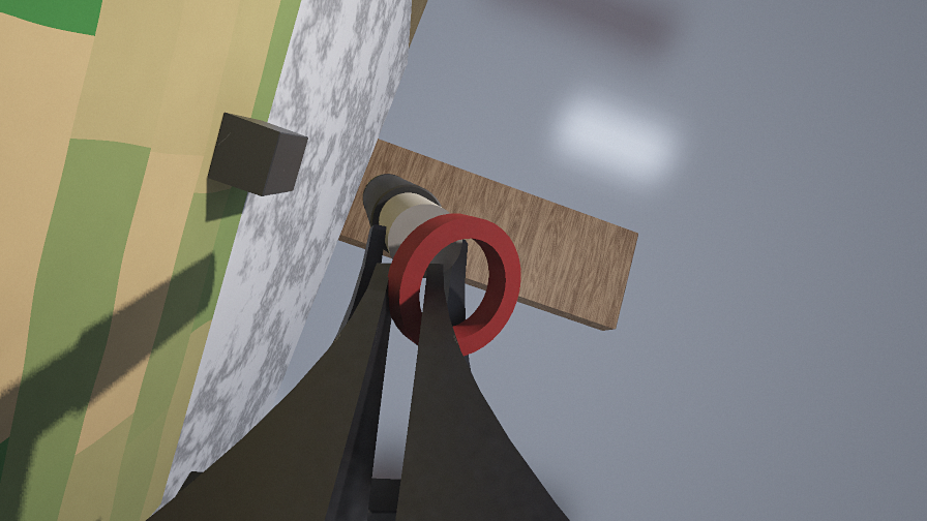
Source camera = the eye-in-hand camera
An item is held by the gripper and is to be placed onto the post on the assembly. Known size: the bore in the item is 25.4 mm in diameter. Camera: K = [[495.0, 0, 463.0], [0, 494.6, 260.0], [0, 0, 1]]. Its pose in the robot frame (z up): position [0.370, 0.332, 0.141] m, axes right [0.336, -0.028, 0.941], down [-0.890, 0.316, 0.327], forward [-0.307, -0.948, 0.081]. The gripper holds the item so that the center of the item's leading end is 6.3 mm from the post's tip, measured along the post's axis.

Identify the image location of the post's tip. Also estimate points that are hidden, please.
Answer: [425, 241]
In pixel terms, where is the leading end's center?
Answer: [449, 281]
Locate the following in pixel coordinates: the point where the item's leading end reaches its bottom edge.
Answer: [448, 345]
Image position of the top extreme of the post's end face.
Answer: [425, 204]
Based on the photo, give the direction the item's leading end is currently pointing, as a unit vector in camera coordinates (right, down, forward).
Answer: [-0.55, -0.21, 0.81]
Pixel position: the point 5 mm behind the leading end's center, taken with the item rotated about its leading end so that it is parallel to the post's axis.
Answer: [452, 286]
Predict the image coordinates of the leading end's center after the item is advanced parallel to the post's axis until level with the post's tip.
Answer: [444, 276]
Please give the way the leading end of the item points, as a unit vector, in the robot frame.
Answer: [-0.25, -0.82, -0.52]
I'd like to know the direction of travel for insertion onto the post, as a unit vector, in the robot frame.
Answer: [-0.18, -0.96, -0.20]
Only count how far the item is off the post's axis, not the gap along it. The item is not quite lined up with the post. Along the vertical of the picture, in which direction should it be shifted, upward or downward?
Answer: Upward
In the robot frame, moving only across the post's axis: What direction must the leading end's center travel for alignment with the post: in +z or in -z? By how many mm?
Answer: 7.9 mm -z
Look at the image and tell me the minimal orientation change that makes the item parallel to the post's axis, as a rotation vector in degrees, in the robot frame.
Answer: [-20, 3, 5]
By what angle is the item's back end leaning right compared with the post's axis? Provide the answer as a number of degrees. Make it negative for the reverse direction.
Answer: 20
